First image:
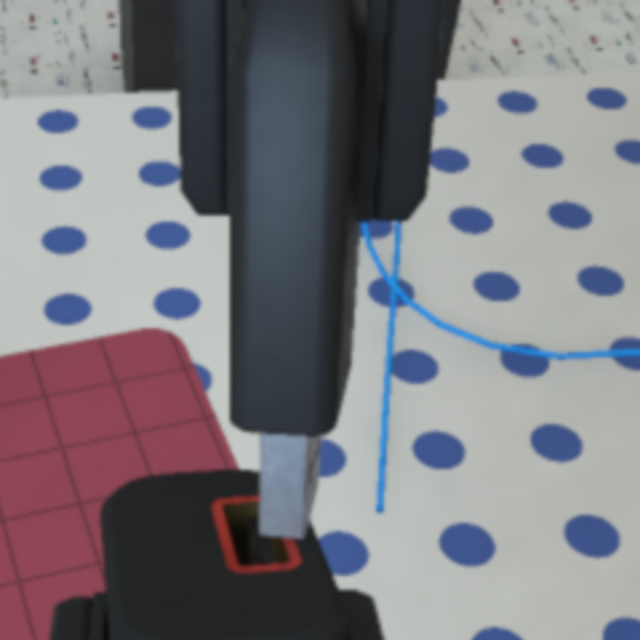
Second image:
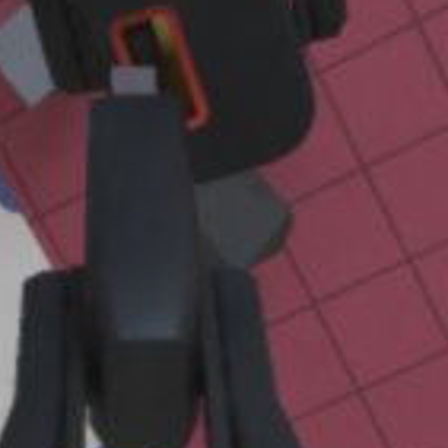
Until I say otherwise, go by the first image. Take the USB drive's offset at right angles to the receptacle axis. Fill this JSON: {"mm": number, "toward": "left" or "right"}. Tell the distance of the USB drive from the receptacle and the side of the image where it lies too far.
{"mm": 3, "toward": "right"}
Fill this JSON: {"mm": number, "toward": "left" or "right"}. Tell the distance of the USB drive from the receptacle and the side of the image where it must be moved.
{"mm": 3, "toward": "left"}
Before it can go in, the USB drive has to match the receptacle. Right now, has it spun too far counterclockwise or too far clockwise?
clockwise
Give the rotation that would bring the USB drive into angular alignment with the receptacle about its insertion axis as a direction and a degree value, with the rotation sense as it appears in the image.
anticlockwise 18 deg
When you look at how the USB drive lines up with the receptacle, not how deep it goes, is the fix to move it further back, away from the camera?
No
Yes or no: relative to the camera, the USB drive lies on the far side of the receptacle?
Yes
